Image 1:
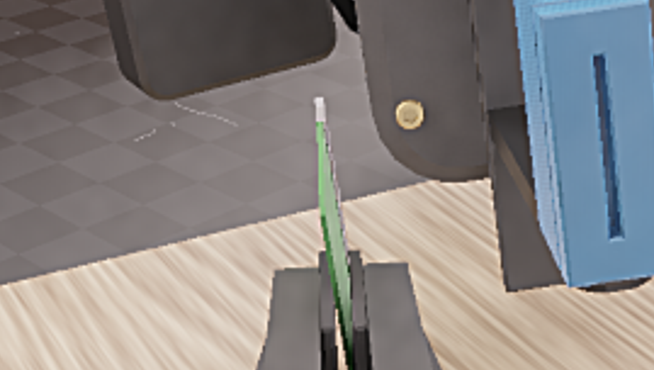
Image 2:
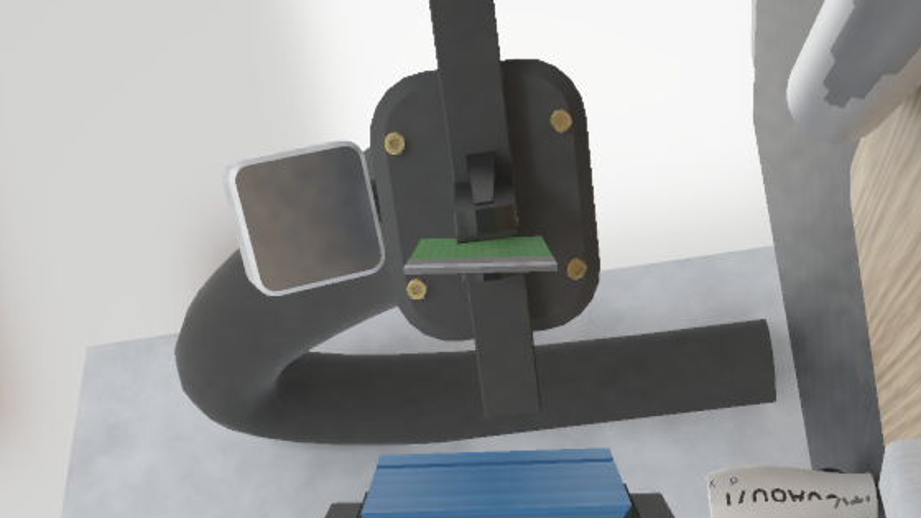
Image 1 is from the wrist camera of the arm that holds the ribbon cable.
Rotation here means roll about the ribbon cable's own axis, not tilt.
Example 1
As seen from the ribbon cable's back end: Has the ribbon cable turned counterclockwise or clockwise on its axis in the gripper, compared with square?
Counterclockwise
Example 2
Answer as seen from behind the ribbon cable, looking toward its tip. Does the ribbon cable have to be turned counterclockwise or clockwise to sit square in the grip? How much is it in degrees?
Clockwise, 6°
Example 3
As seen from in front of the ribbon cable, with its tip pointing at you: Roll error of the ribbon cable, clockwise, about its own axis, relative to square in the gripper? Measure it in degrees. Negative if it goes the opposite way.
6
